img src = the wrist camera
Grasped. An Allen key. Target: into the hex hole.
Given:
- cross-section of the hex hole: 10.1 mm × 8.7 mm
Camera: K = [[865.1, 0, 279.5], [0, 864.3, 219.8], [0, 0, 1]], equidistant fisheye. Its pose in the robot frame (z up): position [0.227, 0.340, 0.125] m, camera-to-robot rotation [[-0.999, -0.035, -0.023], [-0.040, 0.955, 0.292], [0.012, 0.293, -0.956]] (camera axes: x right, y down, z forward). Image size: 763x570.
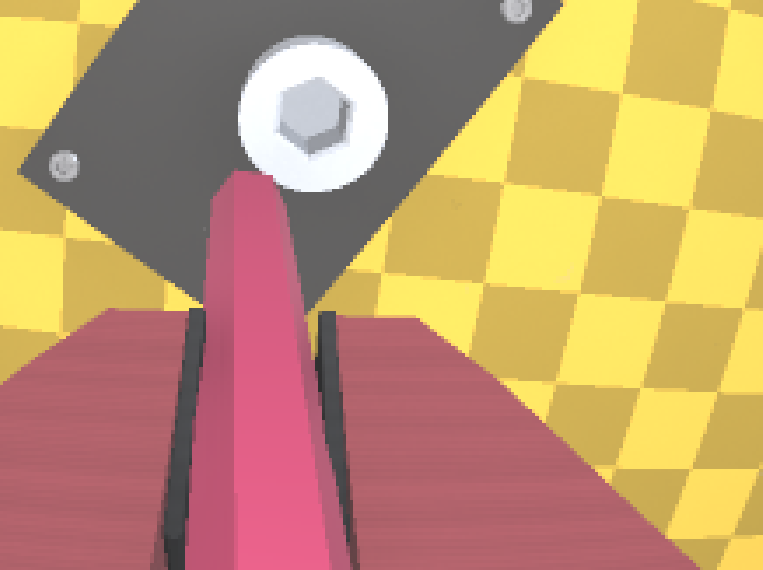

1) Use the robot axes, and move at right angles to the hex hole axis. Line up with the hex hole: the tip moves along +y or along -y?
-y
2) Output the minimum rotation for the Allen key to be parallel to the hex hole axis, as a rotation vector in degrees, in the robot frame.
[2, 2, 0]
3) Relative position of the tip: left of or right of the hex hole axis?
left
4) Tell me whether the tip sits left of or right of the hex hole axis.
left
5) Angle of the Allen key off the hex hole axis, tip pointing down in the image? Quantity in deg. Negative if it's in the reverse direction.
-2
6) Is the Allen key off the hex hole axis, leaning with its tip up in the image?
yes
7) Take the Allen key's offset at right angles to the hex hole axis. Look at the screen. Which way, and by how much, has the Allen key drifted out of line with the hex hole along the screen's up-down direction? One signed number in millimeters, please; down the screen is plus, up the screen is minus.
+10.5 mm
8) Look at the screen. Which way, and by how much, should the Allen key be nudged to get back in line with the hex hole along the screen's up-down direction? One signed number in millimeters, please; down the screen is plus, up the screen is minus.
-10.5 mm
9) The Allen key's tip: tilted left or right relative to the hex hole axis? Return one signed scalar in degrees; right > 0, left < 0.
-2
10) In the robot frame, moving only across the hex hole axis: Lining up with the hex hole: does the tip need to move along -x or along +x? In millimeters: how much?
-x, 8.0 mm
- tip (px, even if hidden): (249, 201)
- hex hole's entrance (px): (314, 119)
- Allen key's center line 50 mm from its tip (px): (259, 398)
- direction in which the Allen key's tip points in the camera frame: [-0.05, -0.32, 0.95]
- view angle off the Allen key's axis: 17 degrees
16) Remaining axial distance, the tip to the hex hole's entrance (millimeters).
Can't tell exactly when looking along the axis: about 0 to 11 mm. A side view would settle it.
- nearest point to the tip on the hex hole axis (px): (315, 122)
